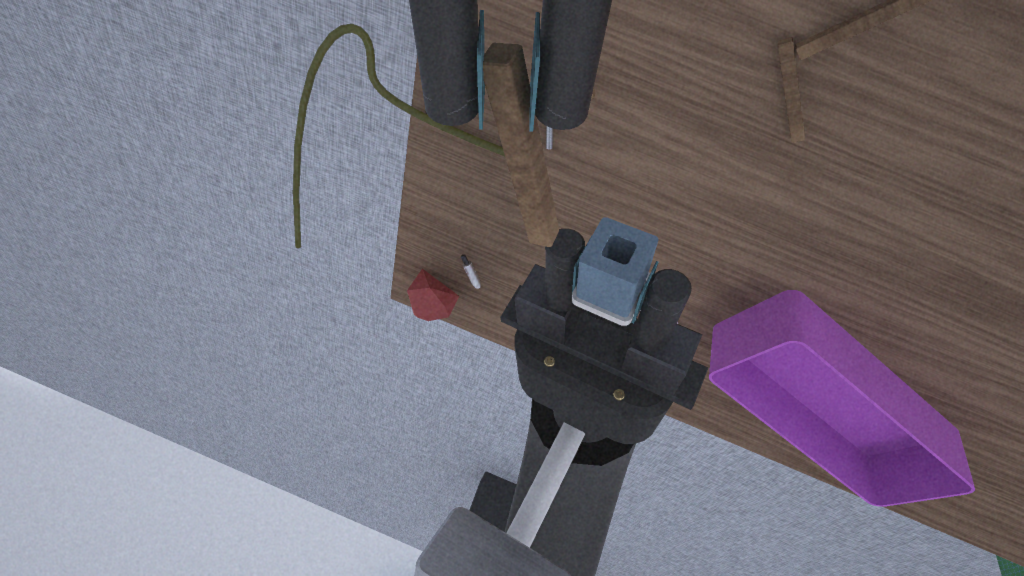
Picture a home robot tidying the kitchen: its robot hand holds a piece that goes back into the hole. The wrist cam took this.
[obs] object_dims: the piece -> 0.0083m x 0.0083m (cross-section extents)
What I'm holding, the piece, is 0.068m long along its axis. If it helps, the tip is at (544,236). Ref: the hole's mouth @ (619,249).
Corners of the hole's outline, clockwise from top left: (611,233), (638,243), (627,265), (600,254)
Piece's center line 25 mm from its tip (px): (531,183)
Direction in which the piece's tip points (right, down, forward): [0.20, 0.55, 0.81]
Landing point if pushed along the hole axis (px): (544,239)
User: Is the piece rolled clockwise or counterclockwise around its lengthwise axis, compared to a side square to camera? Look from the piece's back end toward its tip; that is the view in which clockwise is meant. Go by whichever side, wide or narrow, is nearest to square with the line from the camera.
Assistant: Clockwise
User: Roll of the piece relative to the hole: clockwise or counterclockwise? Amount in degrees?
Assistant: 5.4 deg counterclockwise
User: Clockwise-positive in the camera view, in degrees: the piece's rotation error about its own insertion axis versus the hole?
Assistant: -5.4°
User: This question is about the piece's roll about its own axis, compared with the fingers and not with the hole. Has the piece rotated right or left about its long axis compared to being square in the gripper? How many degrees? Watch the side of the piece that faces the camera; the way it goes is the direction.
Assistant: 22.9 deg left
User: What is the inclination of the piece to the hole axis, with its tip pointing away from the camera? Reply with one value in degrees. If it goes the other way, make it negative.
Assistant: -3.3
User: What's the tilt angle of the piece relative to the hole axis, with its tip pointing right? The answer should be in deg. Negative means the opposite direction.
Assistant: 8.7
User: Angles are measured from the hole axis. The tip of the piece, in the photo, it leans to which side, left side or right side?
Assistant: right
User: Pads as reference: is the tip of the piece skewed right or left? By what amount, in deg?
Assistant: 13.5 deg right
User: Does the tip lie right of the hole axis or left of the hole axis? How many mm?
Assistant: 25 mm left
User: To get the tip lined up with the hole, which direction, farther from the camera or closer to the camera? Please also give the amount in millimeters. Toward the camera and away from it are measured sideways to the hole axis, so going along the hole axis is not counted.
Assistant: 2 mm closer
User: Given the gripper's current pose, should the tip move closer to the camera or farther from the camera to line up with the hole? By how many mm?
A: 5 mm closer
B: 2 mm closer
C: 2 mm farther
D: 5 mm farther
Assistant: B
